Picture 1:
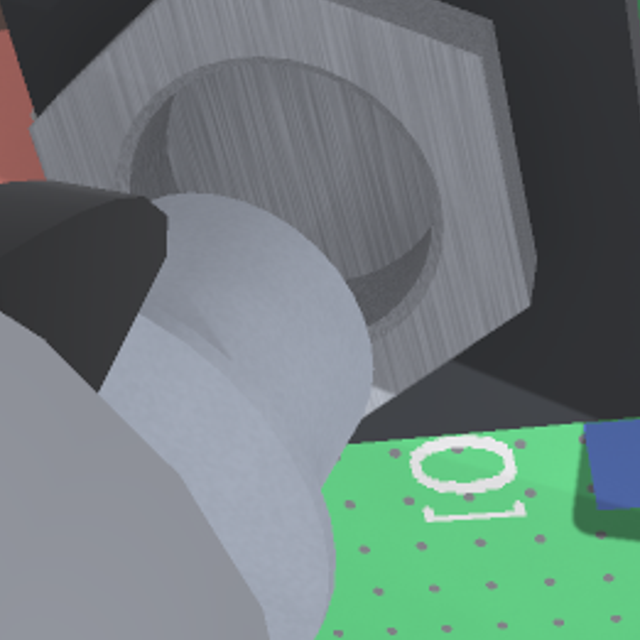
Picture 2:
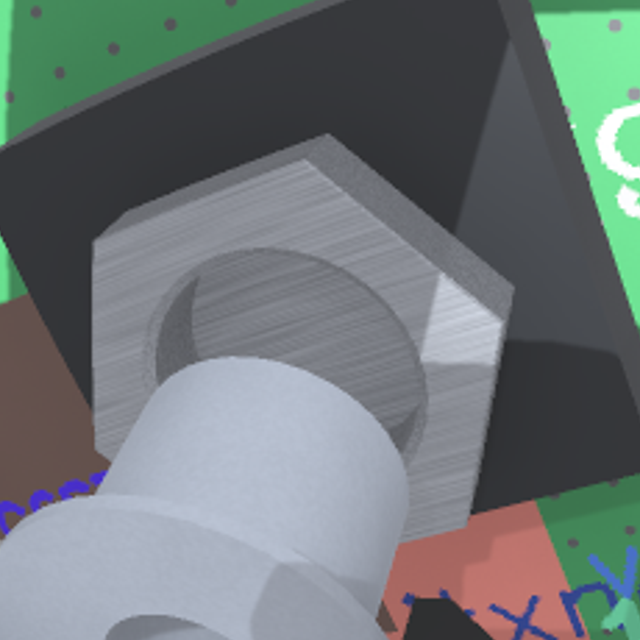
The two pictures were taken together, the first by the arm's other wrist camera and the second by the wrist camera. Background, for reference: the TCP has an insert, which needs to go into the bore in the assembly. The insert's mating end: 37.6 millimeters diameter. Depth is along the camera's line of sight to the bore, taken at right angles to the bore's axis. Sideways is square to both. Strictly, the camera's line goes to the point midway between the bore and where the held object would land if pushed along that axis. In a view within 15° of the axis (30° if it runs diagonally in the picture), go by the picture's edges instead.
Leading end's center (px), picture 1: (223, 340)
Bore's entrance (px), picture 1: (274, 217)
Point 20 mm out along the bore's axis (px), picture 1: (232, 302)
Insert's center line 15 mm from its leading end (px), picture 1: (168, 409)
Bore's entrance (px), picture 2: (280, 390)
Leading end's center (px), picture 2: (270, 474)
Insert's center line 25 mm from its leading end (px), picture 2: (210, 618)
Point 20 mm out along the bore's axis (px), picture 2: (238, 464)
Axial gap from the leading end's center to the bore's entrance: 21 mm
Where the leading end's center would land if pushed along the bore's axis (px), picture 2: (311, 395)
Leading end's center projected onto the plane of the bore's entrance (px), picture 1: (266, 248)

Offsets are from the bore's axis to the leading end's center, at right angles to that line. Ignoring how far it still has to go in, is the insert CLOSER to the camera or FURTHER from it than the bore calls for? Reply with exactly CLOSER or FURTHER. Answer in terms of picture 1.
FURTHER

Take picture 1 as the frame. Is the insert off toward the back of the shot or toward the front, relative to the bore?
Toward the back

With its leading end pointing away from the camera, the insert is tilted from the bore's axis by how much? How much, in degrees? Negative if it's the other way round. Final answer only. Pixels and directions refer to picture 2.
-9
